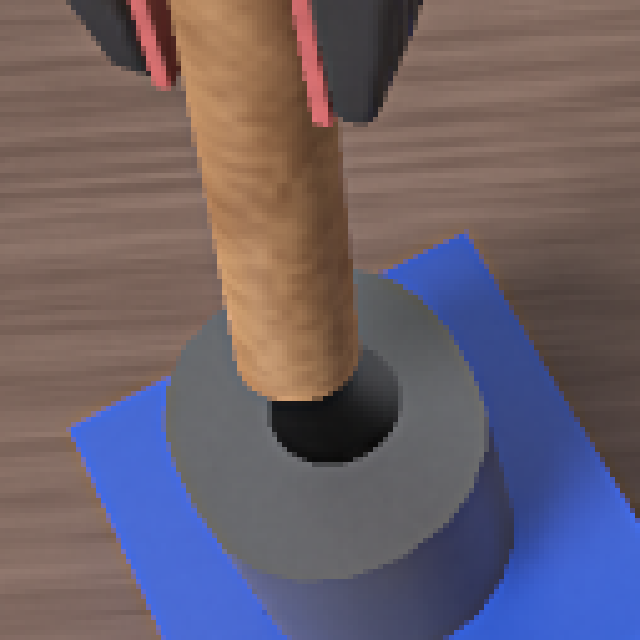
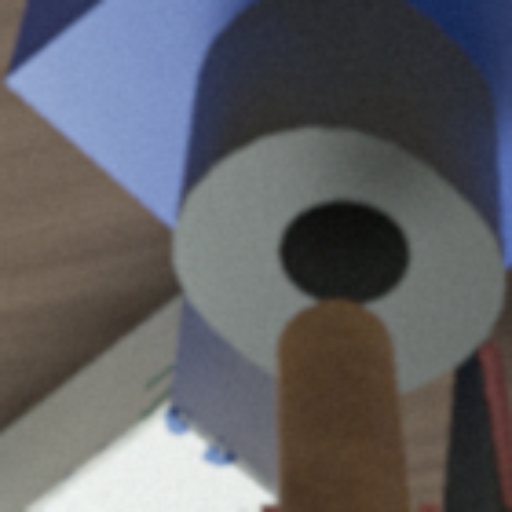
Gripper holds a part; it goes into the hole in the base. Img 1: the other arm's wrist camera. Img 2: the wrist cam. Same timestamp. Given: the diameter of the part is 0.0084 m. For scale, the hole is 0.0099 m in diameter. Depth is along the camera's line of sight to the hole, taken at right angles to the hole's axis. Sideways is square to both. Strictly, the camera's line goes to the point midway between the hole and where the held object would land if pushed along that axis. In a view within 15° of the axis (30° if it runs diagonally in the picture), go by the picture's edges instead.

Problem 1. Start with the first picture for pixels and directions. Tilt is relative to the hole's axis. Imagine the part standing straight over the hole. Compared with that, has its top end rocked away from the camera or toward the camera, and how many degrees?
Away from the camera, 7 degrees.

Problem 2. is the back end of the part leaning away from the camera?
yes

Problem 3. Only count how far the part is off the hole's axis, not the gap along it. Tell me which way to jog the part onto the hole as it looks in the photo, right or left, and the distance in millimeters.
Right, 1.0 millimeters

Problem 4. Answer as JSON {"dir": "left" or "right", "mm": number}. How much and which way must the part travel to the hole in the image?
{"dir": "right", "mm": 1.0}

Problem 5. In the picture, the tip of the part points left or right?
left

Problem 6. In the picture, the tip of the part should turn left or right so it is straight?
right
